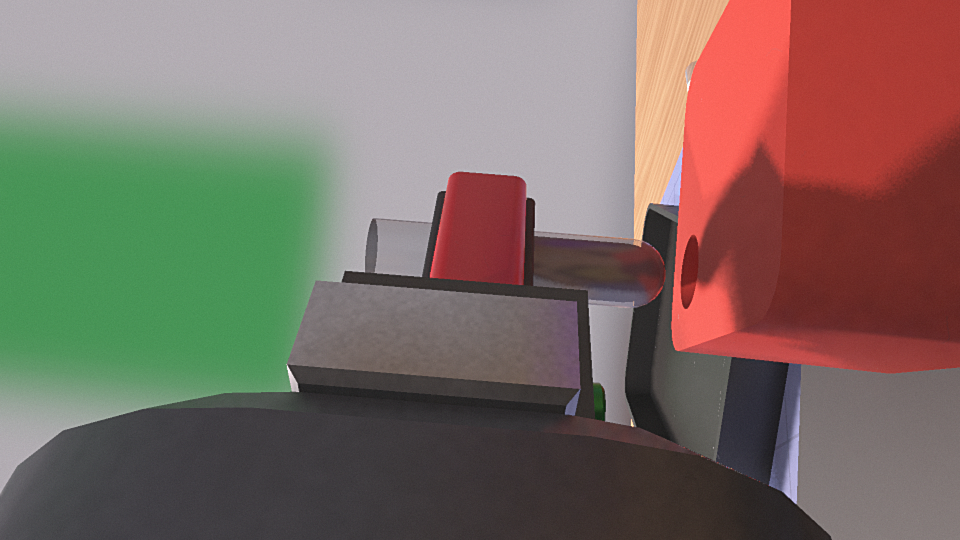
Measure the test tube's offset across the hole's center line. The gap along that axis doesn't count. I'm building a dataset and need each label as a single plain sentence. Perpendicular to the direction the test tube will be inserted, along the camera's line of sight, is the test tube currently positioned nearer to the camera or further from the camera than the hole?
It is positioned nearer to the camera.
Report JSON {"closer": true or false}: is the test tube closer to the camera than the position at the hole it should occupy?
{"closer": true}
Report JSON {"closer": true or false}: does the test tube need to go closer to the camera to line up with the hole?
{"closer": false}
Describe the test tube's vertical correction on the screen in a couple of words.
Move it up
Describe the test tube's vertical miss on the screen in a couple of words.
Too far down
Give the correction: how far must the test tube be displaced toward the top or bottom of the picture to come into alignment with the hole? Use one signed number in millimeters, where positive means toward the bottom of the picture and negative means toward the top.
-1.0 mm
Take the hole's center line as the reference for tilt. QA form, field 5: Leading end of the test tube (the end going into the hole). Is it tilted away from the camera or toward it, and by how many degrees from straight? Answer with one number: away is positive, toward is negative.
3°
